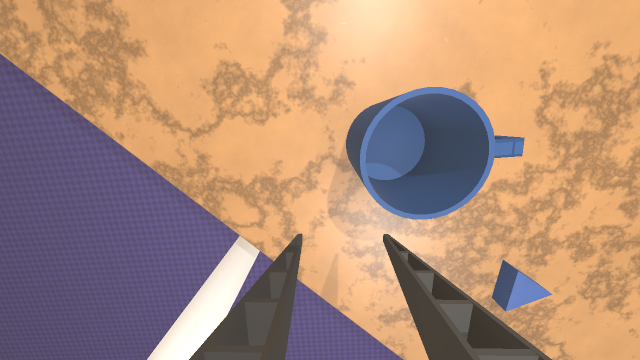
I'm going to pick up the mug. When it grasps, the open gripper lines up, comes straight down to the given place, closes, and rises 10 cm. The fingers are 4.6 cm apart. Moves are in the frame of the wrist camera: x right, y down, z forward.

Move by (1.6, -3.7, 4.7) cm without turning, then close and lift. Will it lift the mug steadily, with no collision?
Yes.

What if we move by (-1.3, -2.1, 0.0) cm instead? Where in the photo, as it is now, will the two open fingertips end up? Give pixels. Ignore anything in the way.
(279, 200) and (359, 200)

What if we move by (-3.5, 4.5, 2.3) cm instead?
(252, 295) and (320, 295)
